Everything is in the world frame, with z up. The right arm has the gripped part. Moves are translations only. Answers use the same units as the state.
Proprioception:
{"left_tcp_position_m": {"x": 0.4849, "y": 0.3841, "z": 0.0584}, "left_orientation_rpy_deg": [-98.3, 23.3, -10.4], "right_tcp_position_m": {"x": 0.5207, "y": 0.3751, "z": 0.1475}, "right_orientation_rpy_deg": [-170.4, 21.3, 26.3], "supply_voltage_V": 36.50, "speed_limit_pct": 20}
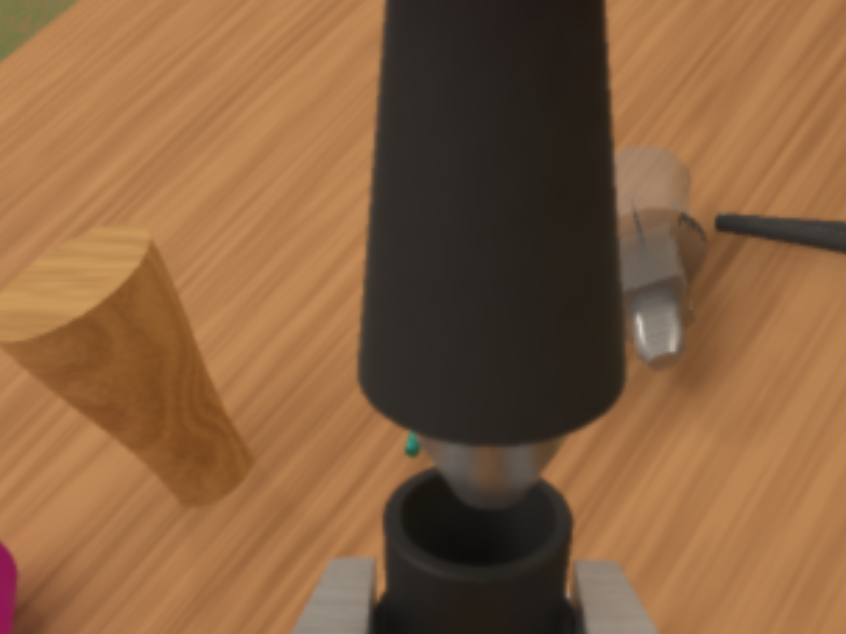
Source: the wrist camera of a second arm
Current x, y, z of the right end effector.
{"x": 0.5207, "y": 0.3751, "z": 0.1475}
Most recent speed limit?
20%
